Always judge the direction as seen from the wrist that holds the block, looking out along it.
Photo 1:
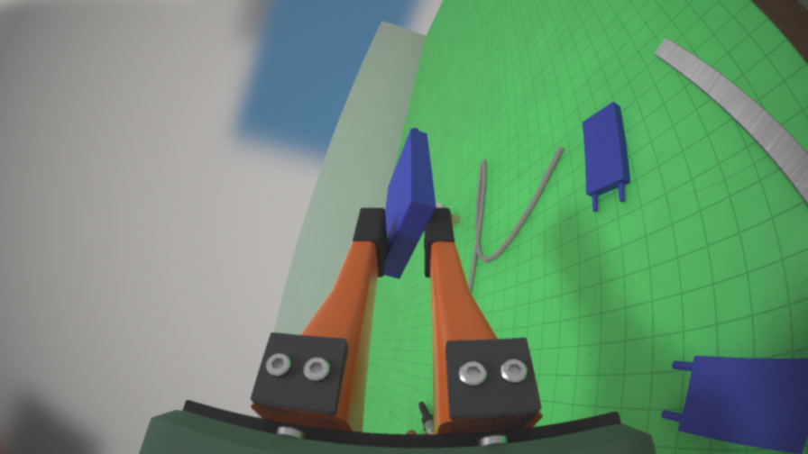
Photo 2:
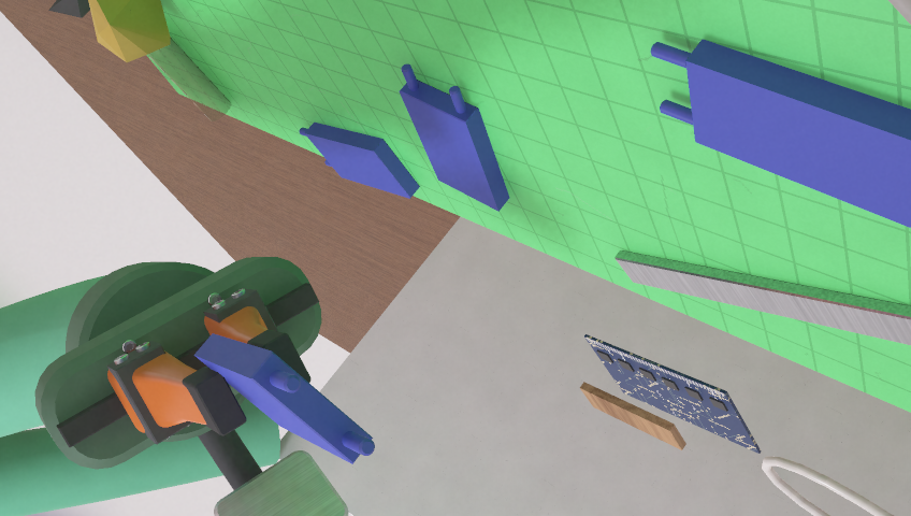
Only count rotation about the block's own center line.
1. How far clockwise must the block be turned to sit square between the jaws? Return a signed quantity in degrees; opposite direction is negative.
-21
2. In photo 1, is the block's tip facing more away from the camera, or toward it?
Away
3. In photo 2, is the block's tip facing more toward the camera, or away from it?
Toward
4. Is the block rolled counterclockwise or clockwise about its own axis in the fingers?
Clockwise
